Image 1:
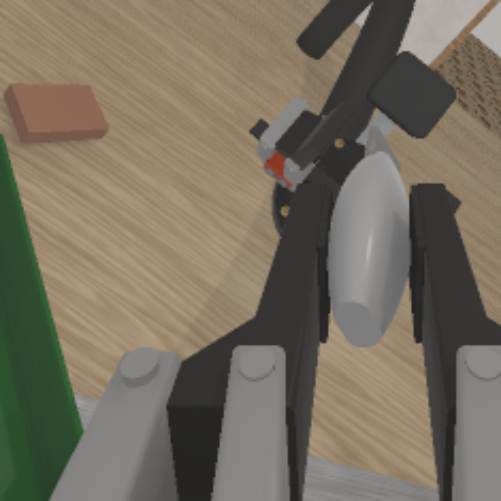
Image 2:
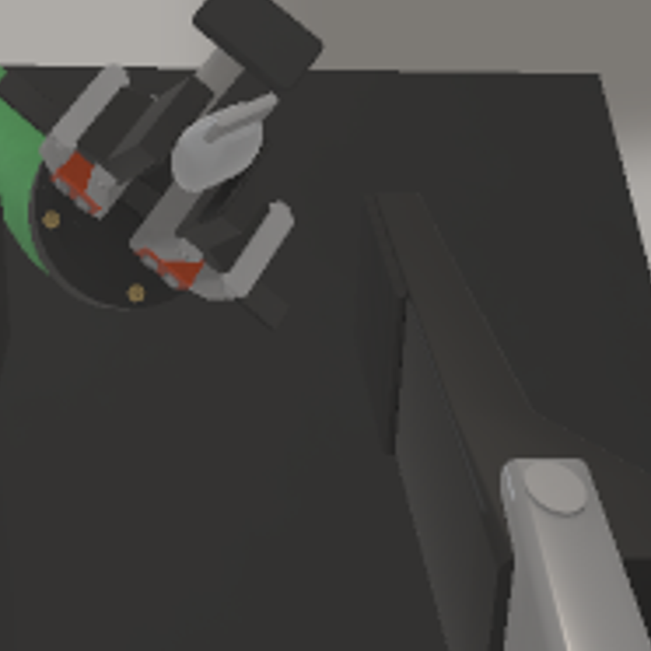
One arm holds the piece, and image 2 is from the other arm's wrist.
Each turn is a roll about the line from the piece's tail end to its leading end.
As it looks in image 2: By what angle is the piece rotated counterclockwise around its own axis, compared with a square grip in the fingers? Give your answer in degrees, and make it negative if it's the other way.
-28
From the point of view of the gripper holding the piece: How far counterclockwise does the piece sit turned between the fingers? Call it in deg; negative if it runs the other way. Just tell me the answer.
28
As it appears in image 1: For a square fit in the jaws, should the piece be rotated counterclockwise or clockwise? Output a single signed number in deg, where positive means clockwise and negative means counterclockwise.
28
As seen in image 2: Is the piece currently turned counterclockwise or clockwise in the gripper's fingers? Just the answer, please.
Clockwise
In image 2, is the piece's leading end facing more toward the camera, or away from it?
Toward
